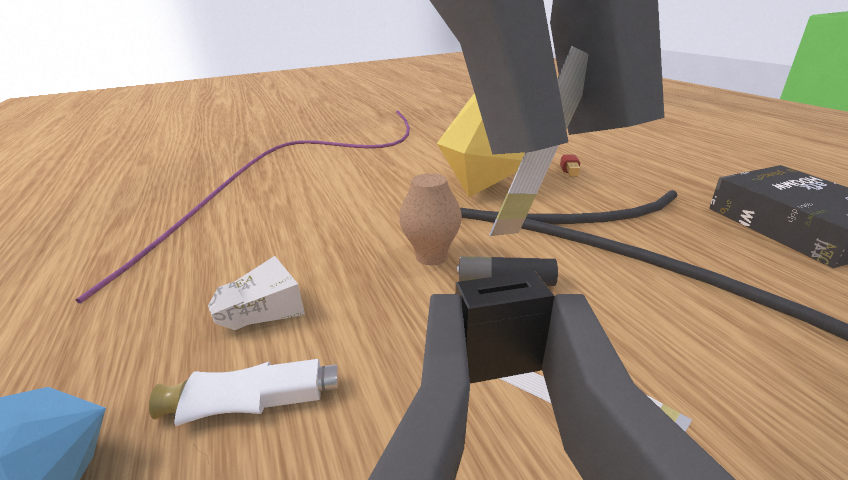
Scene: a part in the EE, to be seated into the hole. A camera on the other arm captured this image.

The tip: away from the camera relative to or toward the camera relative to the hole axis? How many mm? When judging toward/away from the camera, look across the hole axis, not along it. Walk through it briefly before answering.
Tip at (504, 234), hole at (503, 287)
Gap along the axis ≈ 12.6 mm
Pushed straight in, it lands at (500, 280)
Its miss has a component of 6.5 px away from the camera
Scale that way ≈ 2.5 px/mm
Offset = 6.5 / 2.5 = 2.6 mm
So: Away, 2.6 mm
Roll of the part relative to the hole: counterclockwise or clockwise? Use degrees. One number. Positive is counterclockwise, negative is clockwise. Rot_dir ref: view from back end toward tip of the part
28
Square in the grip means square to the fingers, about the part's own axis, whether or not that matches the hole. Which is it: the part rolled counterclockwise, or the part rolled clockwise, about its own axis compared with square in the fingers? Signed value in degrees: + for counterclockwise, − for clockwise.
28
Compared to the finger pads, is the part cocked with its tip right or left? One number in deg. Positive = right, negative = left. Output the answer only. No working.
-29
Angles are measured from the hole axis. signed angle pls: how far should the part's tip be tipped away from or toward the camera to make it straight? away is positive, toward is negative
+9°
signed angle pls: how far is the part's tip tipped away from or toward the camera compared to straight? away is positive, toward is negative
-9°
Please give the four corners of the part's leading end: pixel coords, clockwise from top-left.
(489, 235), (517, 232), (518, 233), (490, 236)
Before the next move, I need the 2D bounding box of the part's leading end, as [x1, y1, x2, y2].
[489, 232, 518, 236]
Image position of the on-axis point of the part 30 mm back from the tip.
(564, 100)
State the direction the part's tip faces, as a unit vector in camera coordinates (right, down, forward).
[-0.31, 0.86, 0.41]
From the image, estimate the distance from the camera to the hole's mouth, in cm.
10.3 cm
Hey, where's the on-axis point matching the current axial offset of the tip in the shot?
(508, 240)
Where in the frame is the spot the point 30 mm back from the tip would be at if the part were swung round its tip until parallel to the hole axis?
(516, 94)
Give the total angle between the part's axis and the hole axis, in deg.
20°
